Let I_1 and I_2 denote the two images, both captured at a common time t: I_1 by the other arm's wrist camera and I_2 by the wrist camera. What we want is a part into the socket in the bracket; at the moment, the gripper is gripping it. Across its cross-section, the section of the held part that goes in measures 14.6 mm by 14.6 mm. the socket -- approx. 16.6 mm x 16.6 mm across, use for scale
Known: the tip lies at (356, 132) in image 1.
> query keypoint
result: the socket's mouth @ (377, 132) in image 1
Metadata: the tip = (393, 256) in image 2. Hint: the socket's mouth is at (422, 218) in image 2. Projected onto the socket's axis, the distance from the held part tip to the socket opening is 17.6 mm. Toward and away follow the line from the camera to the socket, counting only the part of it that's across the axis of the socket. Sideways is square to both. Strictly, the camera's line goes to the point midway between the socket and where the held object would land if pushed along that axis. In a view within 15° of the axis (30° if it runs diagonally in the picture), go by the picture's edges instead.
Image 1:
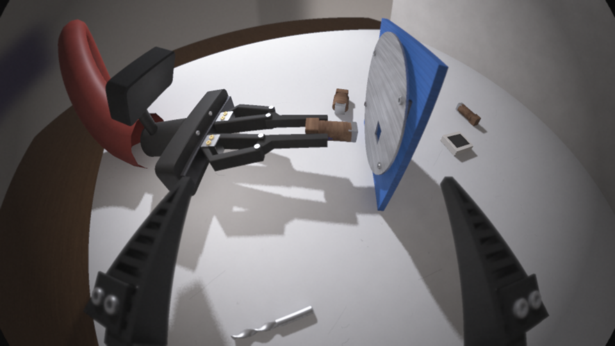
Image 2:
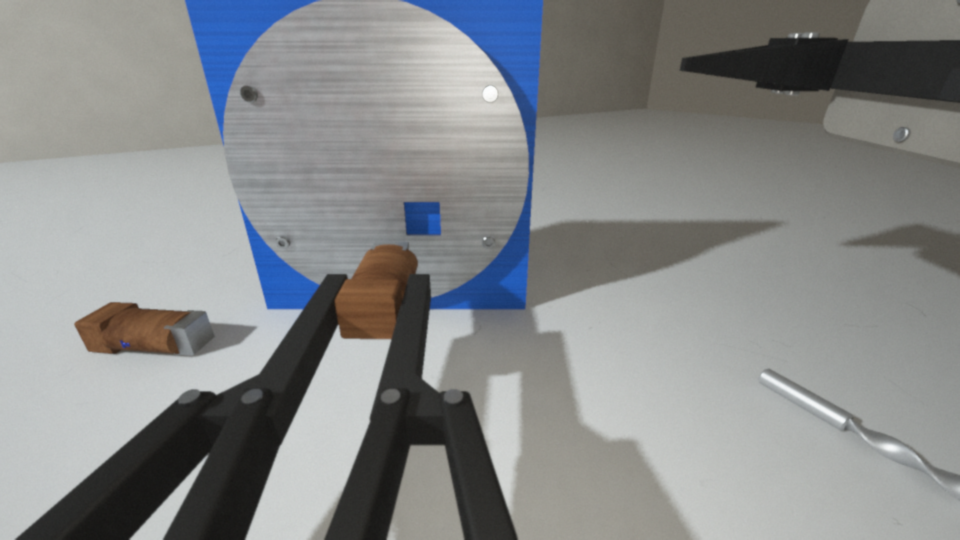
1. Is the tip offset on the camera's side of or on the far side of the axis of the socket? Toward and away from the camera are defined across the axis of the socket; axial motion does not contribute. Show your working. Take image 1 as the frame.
Image 1: tip at (356, 132), socket at (377, 132)
Image 2: tip at (393, 256), socket at (422, 218)
Let g be the gap along the axis, d the offset away from image 1's camera, and s the offset downward in image 1
s ≈ 1.5 mm
In image 1 it looks 21.1 mm out along the axis: 0.96 g + 0.26 d = 21.1
In image 2 it looks 19.9 mm out along the axis: 0.35 g + 0.82 d + 0.45 s = 19.9
Solving: g = 17.7 mm, d = 15.9 mm
Answer: far side
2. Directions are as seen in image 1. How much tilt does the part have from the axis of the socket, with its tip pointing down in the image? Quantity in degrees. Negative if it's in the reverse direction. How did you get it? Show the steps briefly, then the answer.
Tip at (356, 132)
30 mm back along its center line: (326, 130)
If it were straight, that would be at (326, 130)
The difference has a component of 0.4 px down in the image
At about 1.01 px/mm, that's 0.4 / 1.01 = 0.4 mm
Its back end leans asin(0.4 / 30) = 1° that way, so its tip points up in the image
Answer: -1
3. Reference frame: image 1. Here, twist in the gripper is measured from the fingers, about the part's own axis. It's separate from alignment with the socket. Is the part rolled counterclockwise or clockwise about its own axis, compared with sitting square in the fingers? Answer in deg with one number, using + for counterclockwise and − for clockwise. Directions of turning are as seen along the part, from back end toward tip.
-1
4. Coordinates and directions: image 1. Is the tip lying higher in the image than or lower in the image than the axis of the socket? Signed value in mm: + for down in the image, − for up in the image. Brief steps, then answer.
Tip at (356, 132), socket at (377, 132)
Gap along the axis ≈ 17.6 mm
Pushed straight in, it lands at (373, 133)
Its miss has a component of 1.6 px down in the image
Scale that way ≈ 1.04 px/mm
Offset = 1.6 / 1.04 = 1.5 mm
Answer: +1.5
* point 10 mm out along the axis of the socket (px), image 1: (367, 131)
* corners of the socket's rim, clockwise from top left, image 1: (378, 120), (381, 131), (377, 145), (374, 133)
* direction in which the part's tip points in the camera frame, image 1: [1.00, 0.05, -0.05]
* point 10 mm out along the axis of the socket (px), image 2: (419, 226)
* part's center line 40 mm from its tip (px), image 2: (373, 303)
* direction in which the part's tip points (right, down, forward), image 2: [-0.01, -0.45, 0.89]
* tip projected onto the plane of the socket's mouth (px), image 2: (400, 240)
